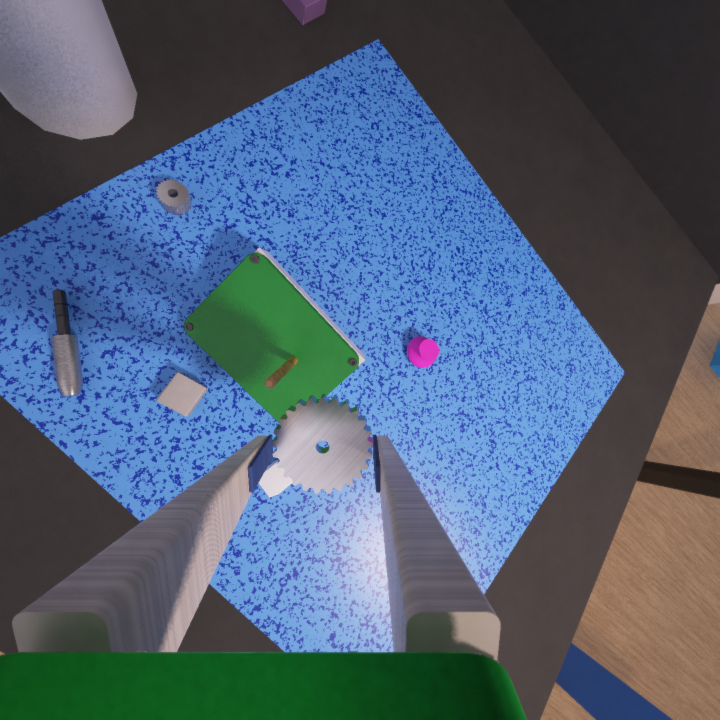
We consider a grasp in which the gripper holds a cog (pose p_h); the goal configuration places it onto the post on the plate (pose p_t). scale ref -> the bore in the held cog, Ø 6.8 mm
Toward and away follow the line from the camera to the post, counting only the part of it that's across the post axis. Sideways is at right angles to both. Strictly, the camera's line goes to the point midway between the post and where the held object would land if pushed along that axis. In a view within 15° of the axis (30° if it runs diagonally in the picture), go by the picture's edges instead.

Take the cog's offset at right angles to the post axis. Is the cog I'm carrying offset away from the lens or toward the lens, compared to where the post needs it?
It's offset away from the lens.
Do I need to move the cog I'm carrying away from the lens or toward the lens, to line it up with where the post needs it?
I need to move it toward the lens.
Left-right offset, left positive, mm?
-38.3 mm
